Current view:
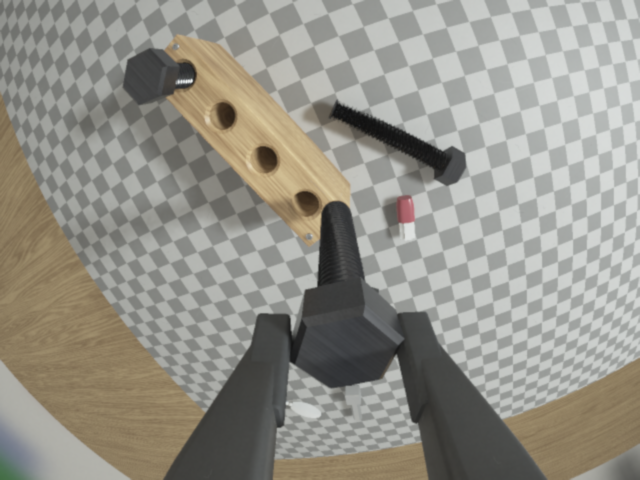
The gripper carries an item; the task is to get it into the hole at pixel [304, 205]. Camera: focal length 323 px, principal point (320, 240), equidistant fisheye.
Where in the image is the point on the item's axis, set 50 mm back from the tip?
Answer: (339, 258)

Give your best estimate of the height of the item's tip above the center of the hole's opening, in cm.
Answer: 2.09 cm

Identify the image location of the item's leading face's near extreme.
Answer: (340, 201)

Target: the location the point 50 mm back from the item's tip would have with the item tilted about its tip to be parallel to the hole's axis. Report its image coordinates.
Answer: (329, 265)

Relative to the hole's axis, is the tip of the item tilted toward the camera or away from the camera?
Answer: away

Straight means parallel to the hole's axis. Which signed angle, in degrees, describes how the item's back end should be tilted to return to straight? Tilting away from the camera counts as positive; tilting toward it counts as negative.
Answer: +5°

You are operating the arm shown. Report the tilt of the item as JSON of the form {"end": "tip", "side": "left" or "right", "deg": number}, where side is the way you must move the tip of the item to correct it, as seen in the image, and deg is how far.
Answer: {"end": "tip", "side": "right", "deg": 3}

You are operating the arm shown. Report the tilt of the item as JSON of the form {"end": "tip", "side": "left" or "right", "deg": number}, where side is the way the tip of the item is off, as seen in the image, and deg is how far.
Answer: {"end": "tip", "side": "left", "deg": 3}

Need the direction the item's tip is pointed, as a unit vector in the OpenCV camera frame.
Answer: [0.02, -0.40, 0.92]

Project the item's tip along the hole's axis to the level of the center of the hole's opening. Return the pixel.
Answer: (338, 200)

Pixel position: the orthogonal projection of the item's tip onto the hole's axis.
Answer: (299, 219)

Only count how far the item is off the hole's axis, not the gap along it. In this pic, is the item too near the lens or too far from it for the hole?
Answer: Too near

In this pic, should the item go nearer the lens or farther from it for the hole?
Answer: Farther

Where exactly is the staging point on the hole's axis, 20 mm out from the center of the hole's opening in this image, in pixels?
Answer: (299, 218)
